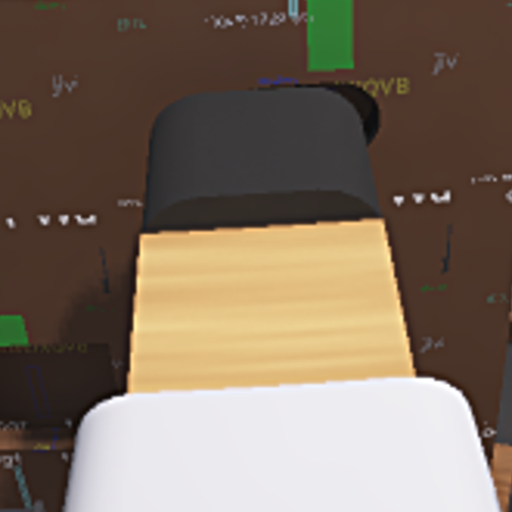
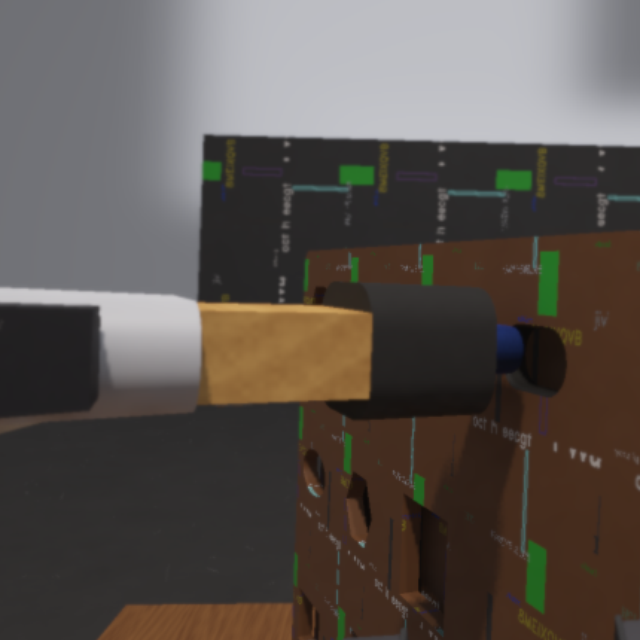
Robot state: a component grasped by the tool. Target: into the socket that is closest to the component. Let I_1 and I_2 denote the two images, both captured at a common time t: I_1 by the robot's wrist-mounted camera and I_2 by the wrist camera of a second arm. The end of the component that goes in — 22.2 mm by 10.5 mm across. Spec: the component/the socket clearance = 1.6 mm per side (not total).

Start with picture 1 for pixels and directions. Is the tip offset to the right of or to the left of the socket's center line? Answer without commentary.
left
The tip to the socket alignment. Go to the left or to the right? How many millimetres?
right, 7.6 mm
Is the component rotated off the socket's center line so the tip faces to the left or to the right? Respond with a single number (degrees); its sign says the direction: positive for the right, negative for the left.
0
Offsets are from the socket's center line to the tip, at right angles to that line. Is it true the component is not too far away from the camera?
Yes
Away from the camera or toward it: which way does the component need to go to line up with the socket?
away
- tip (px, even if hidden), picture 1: (255, 130)
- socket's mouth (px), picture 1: (301, 123)
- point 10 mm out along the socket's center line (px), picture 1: (305, 157)
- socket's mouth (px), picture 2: (532, 359)
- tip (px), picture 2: (498, 347)
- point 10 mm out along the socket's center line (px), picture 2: (492, 359)
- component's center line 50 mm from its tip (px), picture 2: (274, 348)
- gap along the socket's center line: 4.2 mm
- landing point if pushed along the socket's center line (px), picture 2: (514, 347)
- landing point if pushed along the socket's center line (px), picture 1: (255, 116)
